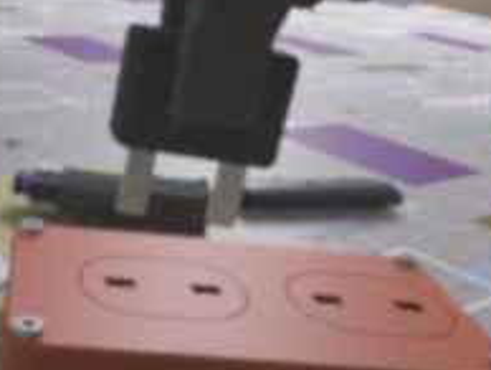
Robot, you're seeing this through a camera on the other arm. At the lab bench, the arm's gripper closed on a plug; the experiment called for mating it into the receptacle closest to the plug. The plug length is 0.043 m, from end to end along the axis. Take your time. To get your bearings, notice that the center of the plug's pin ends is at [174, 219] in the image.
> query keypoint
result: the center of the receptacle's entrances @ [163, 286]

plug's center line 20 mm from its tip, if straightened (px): [188, 138]
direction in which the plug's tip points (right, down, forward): [-0.18, 0.93, 0.32]
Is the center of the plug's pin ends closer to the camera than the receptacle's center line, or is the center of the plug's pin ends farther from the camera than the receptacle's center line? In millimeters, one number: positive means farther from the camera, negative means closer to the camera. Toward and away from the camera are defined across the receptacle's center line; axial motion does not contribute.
-3.8
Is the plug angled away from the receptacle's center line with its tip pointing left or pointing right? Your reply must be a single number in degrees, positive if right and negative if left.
-3
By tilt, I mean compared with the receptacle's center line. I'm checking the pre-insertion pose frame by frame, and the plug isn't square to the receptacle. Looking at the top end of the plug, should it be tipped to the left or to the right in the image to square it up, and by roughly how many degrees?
To the left, about 3°
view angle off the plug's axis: 73°
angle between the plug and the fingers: 5°
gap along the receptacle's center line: 19.6 mm
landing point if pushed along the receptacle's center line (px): [162, 292]
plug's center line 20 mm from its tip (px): [192, 137]
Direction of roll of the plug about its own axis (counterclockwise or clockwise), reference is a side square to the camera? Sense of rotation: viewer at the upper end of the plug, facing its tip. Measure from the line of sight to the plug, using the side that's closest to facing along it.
counterclockwise
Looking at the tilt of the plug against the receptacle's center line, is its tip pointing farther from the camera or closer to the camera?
closer
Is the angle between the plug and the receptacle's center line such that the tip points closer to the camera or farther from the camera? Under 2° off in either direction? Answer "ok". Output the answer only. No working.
closer
